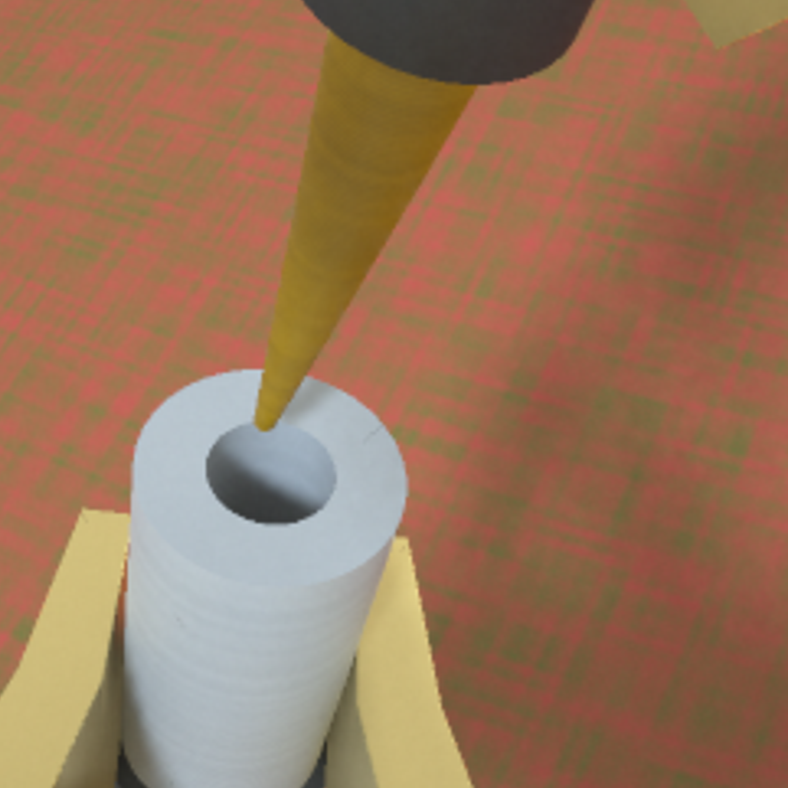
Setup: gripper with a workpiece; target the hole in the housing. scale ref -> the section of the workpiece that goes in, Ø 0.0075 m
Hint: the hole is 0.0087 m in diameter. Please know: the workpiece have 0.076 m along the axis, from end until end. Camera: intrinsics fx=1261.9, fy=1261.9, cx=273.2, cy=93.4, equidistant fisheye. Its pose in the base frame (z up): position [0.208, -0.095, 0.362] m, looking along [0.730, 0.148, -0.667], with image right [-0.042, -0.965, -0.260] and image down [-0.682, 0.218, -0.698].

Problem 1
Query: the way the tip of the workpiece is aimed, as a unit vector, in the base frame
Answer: [0.11, 0.42, -0.90]
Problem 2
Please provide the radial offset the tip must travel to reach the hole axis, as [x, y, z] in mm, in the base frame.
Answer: [-1.3, -0.8, -0.1]
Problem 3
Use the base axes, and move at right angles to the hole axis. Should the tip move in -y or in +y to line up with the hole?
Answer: -y
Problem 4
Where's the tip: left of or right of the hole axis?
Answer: Left
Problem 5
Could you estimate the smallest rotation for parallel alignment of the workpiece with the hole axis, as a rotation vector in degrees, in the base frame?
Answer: [-3, 12, 5]
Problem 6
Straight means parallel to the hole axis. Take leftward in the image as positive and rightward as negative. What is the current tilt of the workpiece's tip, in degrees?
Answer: 5.5°
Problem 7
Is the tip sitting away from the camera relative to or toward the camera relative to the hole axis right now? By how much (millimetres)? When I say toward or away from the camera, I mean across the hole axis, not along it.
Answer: 1.1 mm away
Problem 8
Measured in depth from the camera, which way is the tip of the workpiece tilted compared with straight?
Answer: Away from the camera
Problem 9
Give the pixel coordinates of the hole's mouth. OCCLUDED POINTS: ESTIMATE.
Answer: [271, 471]
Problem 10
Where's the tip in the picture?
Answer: [264, 421]
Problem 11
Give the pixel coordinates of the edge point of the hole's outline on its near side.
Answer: [262, 523]
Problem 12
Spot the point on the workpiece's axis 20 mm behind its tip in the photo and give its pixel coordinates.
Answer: [329, 252]
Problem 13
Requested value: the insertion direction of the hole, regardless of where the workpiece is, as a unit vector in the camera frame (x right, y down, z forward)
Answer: [-0.11, 0.81, 0.58]
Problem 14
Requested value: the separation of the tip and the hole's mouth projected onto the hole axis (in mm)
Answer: 3.7
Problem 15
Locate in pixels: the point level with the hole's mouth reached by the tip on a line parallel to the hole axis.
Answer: [258, 455]
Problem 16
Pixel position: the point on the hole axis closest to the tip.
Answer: [277, 437]
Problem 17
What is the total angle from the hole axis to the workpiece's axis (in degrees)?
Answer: 13.4
